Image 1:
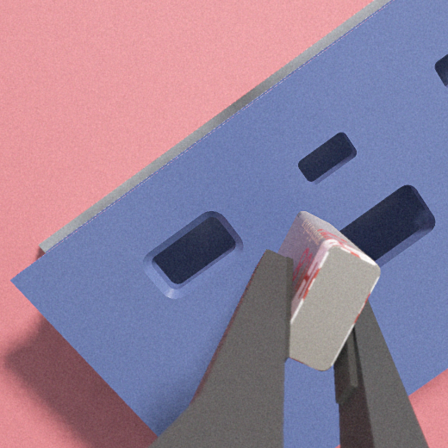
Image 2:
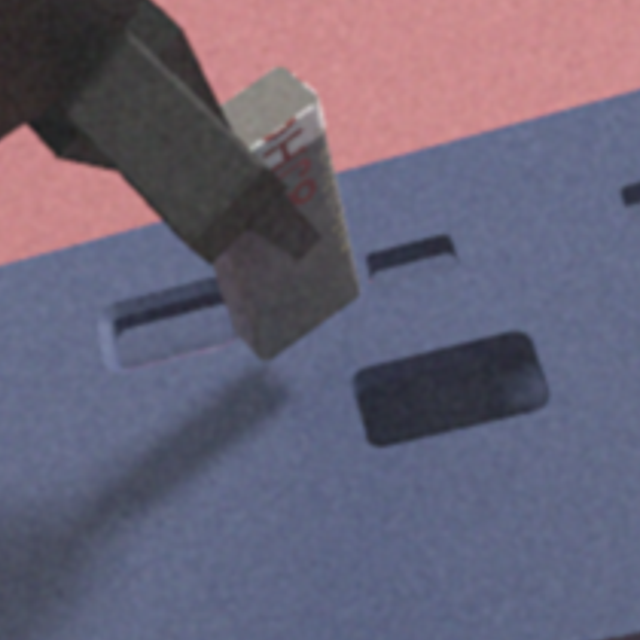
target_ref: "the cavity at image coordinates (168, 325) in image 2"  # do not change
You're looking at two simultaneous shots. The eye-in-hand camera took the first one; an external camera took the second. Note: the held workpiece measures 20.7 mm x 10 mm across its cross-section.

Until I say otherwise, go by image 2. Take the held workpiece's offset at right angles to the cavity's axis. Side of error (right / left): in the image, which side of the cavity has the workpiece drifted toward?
Right

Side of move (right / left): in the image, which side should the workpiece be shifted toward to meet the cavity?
Left

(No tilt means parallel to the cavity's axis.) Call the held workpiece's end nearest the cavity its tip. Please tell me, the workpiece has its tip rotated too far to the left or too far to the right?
Too far to the left.

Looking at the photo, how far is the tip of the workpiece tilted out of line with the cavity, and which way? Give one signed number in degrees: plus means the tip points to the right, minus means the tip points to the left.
-3°

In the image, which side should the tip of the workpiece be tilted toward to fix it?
Right

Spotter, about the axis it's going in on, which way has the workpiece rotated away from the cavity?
Counterclockwise

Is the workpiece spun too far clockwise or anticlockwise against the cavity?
anticlockwise

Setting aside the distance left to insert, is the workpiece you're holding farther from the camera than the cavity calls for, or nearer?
Nearer

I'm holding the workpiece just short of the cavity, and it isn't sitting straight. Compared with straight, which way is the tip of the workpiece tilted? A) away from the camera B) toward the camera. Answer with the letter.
B
